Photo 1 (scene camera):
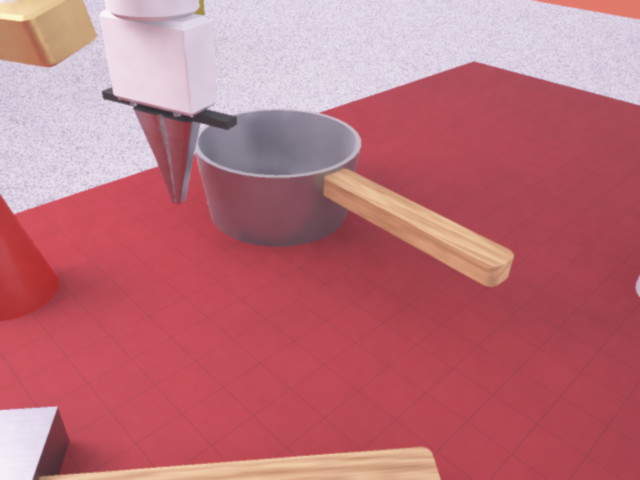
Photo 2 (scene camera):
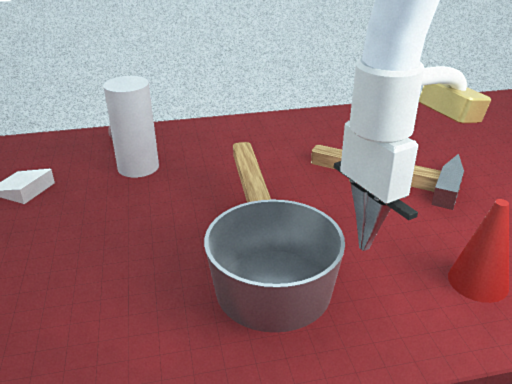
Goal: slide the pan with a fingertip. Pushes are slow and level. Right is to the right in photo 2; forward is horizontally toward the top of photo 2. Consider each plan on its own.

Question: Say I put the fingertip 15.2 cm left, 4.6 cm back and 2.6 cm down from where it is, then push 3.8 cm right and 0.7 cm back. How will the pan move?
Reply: It slides, and turns counterclockwise by about 20° (seen from above).

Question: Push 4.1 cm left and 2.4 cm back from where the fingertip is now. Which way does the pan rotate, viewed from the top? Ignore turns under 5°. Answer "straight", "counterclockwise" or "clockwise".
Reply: clockwise

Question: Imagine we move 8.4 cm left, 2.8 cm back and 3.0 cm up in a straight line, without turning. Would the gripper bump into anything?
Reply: Yes.

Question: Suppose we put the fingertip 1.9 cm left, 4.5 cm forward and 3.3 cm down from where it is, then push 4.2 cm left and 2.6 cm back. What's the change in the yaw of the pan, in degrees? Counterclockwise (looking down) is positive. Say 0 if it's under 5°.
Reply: 0

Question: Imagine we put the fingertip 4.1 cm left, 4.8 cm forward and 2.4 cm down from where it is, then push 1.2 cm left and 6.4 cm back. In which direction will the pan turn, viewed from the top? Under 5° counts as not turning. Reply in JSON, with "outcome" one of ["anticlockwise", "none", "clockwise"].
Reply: {"outcome": "clockwise"}

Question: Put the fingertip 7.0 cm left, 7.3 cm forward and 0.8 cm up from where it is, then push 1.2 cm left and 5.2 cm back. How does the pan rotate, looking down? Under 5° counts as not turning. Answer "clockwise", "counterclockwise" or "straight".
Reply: straight

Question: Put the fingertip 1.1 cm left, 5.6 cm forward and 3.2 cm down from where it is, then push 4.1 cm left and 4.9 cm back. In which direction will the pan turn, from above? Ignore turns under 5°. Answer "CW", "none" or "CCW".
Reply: CW

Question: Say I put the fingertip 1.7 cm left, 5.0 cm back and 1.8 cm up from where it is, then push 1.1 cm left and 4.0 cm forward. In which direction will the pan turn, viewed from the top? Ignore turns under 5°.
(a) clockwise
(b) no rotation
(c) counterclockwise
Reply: c

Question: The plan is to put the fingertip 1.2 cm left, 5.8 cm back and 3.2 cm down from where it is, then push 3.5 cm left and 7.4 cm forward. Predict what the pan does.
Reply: It slides, and turns counterclockwise by about 40° (seen from above).

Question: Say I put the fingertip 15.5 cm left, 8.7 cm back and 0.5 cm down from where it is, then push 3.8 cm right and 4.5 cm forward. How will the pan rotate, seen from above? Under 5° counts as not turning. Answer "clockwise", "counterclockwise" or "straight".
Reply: straight
